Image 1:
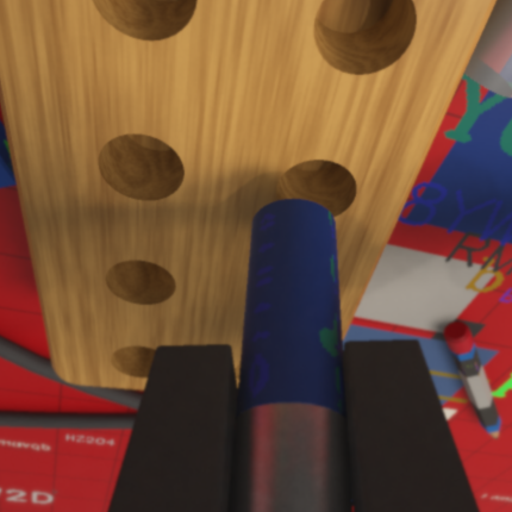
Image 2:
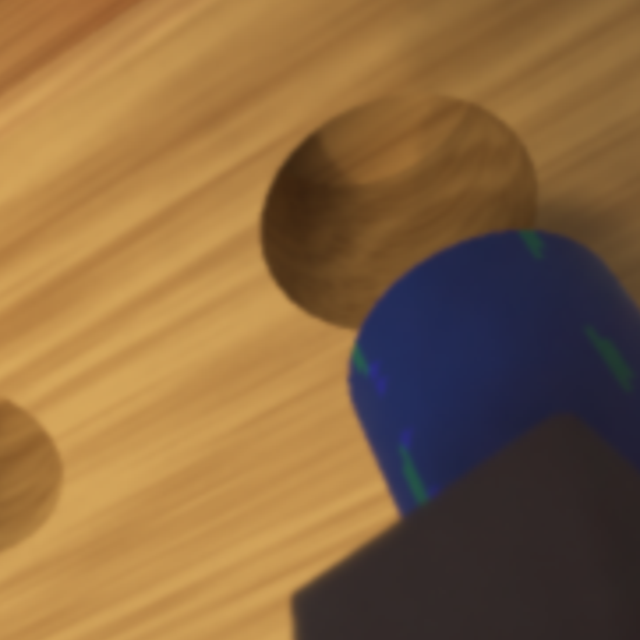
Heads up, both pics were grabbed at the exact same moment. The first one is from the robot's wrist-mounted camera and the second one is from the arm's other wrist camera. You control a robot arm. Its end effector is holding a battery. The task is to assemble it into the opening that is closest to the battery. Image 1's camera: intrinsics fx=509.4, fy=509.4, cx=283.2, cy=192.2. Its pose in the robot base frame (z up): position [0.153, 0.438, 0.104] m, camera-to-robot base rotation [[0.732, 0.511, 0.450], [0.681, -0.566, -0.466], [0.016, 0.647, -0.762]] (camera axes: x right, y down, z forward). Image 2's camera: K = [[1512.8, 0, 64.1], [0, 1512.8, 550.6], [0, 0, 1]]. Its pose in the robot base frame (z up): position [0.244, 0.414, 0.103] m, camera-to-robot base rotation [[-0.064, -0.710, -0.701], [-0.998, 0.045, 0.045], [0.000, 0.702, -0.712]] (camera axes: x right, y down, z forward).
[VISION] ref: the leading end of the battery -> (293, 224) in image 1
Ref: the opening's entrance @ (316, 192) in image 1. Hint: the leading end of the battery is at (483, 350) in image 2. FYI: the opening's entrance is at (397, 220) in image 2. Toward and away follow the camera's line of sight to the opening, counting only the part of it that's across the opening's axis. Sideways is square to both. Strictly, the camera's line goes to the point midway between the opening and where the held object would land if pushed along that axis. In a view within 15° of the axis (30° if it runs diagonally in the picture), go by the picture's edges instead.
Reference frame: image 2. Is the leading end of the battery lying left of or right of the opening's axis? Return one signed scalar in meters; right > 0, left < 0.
0.002
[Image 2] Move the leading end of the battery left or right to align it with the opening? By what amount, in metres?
Left, 0.002 m
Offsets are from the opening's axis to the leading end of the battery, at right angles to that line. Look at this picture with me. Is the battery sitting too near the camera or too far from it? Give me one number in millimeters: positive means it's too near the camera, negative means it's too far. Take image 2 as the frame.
-4 mm
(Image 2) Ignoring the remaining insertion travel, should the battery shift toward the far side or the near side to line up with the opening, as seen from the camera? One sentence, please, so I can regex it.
It should shift toward the near side.
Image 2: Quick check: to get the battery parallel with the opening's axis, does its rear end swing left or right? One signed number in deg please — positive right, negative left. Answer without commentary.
-7.2
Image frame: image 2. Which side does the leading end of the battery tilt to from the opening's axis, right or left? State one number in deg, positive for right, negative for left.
-7.2
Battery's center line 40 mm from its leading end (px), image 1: (290, 489)
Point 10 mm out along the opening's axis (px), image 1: (320, 230)
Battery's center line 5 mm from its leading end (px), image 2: (516, 407)
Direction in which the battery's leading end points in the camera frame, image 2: [-0.11, -0.65, 0.75]
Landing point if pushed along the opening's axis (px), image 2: (454, 261)
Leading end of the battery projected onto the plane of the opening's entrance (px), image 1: (292, 194)
